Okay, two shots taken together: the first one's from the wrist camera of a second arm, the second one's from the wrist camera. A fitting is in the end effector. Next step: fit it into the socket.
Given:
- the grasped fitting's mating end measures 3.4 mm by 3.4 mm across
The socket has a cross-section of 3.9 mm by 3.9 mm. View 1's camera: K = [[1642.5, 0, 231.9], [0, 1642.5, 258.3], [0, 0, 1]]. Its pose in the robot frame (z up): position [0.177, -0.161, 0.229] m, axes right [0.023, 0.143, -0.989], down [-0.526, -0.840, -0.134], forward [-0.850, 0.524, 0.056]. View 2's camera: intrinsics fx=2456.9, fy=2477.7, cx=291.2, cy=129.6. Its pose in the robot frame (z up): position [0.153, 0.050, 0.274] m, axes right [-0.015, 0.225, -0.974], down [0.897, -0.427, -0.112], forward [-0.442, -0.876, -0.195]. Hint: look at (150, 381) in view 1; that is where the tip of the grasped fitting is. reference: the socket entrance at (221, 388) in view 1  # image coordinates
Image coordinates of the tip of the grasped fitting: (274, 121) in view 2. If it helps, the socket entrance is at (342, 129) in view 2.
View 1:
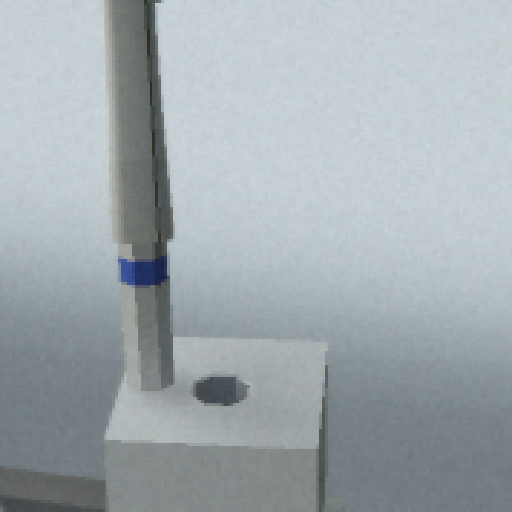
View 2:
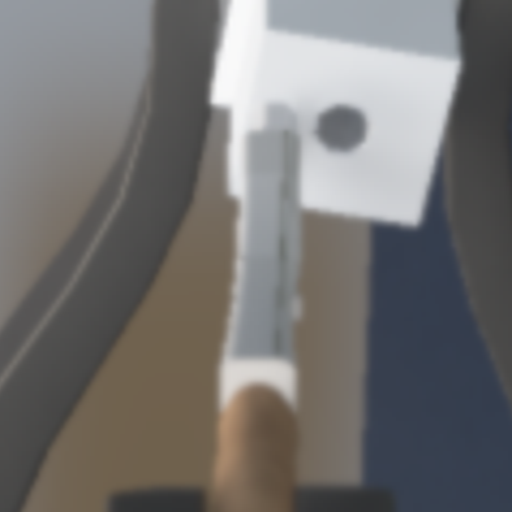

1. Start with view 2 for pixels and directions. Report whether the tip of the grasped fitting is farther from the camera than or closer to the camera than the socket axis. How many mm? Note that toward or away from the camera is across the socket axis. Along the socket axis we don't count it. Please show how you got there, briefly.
View 2: tip at (274, 121), socket at (342, 129)
View 1: tip at (150, 381), socket at (221, 388)
Let g be the gap along the axis, d the offset away from view 2's camera, and s the offset to the right in view 2
s ≈ -5.0 mm
In view 2 it looks -0.7 mm out along the axis: 0.53 g + 0.84 d + 0.02 s = -0.7
In view 1 it looks 0.6 mm out along the axis: 0.85 g - 0.52 d + 0.04 s = 0.6
Solving: g = 0.4 mm, d = -0.9 mm
=> closer, 0.9 mm
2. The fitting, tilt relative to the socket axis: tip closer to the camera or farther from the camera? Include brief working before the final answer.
If it were straight, the fitting would be seen about 32° from end-on
It's seen about 25° from end-on
Its rear end leans 32 - 25 = 7° closer to the camera, so its tip points farther from the camera
=> farther
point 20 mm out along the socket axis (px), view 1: (216, 127)
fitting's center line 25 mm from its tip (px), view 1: (129, 35)
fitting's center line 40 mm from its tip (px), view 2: (259, 413)
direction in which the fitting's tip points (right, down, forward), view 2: [0.02, -0.43, 0.90]
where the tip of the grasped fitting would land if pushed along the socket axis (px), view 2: (274, 119)
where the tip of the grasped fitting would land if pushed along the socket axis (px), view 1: (150, 386)
